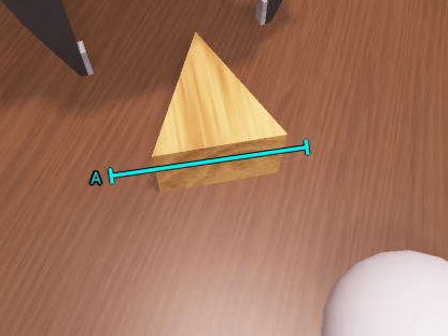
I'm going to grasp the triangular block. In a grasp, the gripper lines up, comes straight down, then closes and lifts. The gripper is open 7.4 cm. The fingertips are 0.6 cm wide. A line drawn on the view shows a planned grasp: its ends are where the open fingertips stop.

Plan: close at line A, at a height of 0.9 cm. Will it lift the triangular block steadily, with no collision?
Yes.
